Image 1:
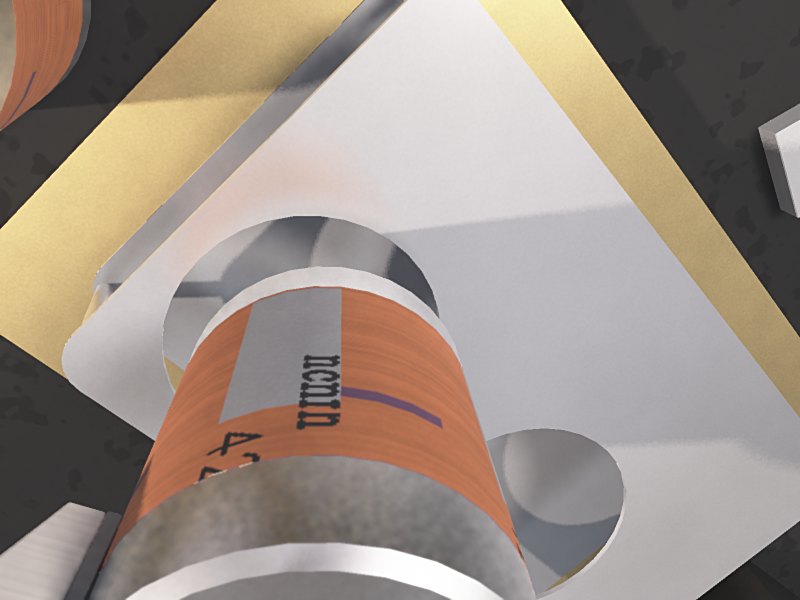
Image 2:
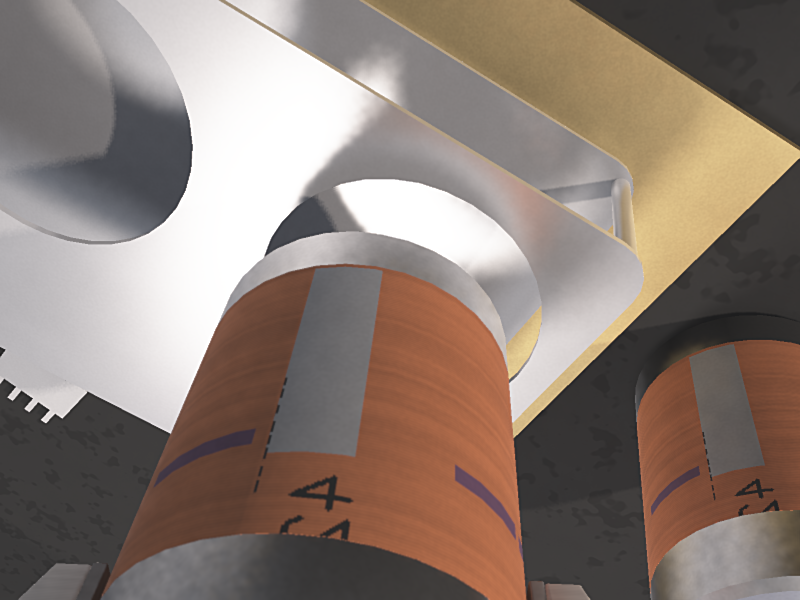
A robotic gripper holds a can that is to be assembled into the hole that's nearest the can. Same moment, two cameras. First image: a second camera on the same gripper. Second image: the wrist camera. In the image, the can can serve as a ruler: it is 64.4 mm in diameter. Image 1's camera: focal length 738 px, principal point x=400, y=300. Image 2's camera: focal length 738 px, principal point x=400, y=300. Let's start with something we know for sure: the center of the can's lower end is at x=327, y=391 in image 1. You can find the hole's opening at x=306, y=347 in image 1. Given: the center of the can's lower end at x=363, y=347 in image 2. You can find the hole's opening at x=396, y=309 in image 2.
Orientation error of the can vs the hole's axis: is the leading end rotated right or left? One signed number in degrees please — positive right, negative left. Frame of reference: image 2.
-8
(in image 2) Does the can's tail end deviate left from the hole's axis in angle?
No
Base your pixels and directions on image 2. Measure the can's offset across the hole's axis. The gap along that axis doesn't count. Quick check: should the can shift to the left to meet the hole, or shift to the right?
It should shift to the right.
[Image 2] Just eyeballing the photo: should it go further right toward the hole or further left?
It should go further right.
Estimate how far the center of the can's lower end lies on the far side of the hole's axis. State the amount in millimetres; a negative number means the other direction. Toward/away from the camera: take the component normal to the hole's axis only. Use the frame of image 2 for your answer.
0
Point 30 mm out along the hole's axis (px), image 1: x=317, y=412
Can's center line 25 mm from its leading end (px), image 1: x=325, y=451
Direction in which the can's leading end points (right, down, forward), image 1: [-0.07, -0.38, 0.92]
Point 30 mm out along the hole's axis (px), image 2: x=368, y=390
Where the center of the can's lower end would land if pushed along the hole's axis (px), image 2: x=380, y=303
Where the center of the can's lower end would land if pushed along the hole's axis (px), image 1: x=320, y=355
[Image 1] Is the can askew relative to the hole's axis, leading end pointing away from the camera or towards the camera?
Away
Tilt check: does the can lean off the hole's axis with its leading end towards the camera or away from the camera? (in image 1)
Away
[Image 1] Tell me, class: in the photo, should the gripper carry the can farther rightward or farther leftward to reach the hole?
It should carry it farther leftward.
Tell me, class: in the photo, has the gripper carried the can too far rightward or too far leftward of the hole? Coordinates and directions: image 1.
It has carried it too far rightward.
